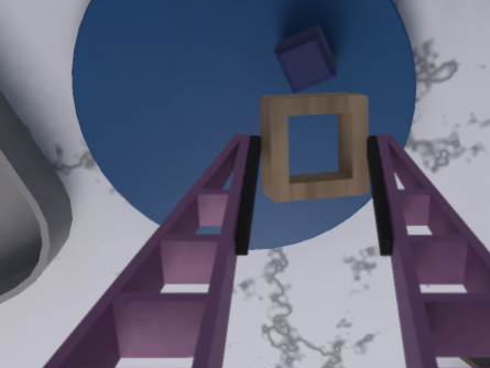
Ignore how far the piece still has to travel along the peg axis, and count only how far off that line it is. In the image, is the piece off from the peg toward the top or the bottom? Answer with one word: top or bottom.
bottom
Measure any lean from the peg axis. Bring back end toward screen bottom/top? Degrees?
Toward screen bottom, 9°
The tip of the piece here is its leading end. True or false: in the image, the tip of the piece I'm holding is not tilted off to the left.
False
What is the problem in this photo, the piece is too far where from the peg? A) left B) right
B
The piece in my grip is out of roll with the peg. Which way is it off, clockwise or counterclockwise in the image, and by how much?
Clockwise, by 24°.
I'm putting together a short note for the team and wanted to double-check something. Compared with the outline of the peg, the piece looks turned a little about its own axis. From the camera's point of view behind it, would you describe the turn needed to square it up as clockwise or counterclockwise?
Counterclockwise
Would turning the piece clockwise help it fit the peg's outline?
No.
